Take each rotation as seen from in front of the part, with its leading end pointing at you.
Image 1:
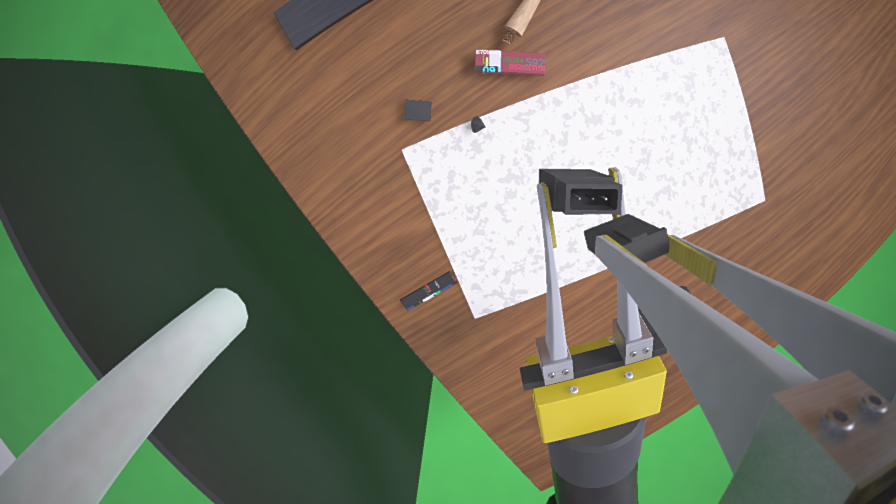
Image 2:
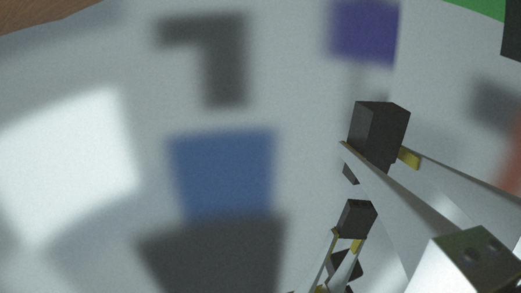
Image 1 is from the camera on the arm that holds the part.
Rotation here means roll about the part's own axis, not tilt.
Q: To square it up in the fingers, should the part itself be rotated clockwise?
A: No
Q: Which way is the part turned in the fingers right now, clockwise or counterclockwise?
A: Clockwise
